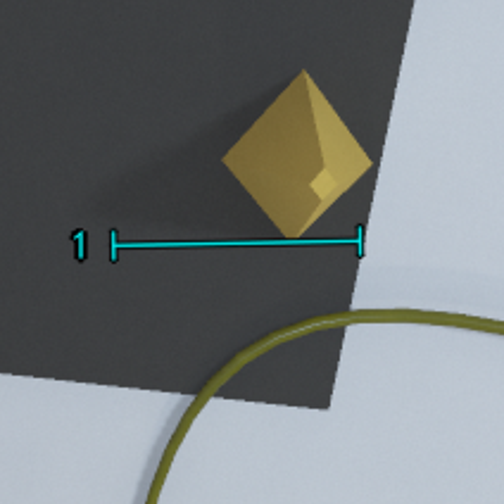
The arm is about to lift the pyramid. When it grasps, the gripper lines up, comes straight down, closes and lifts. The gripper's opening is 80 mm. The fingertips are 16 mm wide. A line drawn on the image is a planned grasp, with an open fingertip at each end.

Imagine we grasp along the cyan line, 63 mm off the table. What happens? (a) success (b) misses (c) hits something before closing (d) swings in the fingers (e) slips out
b
